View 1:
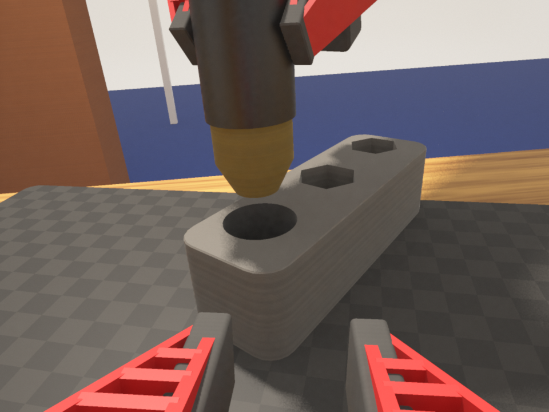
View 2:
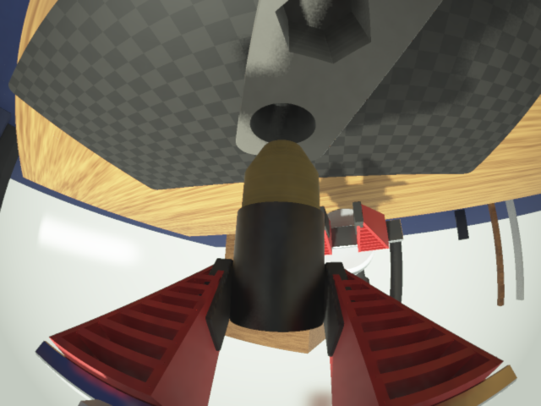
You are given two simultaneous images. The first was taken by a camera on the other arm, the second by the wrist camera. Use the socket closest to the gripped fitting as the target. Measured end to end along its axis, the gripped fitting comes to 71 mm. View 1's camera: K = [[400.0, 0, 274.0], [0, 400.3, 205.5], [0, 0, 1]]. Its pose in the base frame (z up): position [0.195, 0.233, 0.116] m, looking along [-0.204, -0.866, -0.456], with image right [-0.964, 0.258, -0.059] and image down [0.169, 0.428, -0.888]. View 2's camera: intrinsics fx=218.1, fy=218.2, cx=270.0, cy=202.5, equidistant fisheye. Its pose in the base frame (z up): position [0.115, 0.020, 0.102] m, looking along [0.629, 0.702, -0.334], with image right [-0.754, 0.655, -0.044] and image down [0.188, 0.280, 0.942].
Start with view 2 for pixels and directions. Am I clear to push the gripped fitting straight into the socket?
Yes. It's lined up and straight, so slide it straight in.
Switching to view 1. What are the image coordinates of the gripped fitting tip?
[257, 188]
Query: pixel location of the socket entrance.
[259, 220]
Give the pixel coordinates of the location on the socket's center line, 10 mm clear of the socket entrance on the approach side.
[258, 199]
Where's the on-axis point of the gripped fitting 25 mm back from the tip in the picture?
[252, 129]
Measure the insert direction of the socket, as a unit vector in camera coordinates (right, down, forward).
[0.06, 0.89, 0.46]
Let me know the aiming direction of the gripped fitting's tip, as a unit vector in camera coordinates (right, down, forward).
[0.06, 0.89, 0.46]
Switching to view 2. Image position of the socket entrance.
[282, 126]
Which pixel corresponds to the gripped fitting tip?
[282, 151]
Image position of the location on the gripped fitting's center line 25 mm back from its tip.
[281, 204]
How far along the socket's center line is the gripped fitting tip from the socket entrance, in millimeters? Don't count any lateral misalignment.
15.1 mm
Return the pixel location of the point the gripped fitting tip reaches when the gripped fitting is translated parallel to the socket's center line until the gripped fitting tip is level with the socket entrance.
[282, 126]
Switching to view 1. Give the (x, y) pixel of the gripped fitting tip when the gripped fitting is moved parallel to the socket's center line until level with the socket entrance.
[259, 220]
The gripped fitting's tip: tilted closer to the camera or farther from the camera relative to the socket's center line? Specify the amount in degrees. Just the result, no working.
0 degrees
